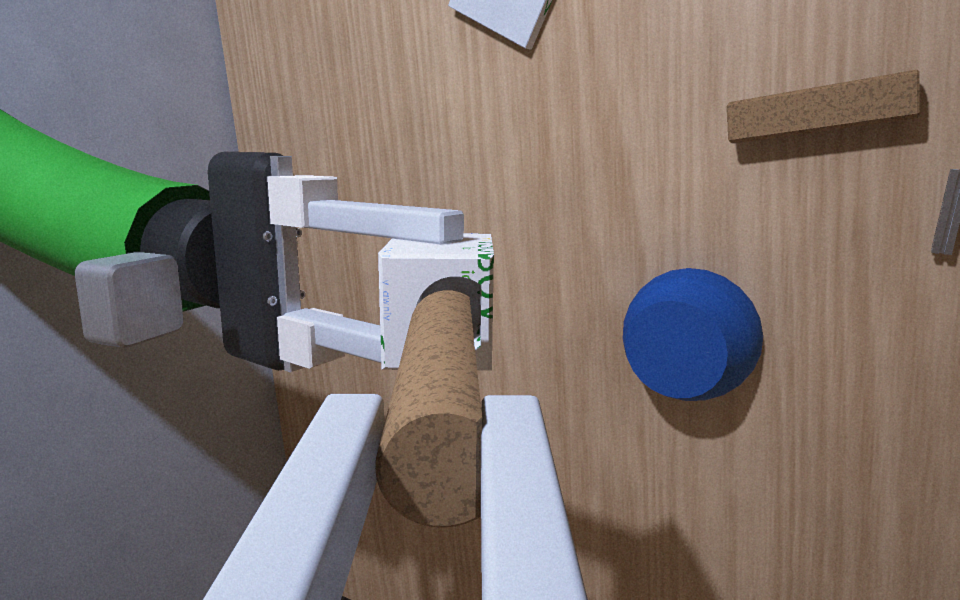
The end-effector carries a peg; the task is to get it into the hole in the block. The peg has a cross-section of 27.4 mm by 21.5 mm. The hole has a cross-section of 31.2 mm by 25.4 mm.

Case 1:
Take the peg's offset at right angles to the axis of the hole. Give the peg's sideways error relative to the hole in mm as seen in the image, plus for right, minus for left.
-2.4 mm
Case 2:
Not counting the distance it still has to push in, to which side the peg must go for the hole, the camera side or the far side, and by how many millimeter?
To the camera side, 1.0 mm.
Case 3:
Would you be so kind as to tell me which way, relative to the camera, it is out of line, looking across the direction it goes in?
Away from the camera
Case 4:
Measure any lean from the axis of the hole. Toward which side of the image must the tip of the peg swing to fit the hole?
Right
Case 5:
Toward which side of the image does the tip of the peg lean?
Left
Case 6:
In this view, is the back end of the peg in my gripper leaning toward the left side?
No
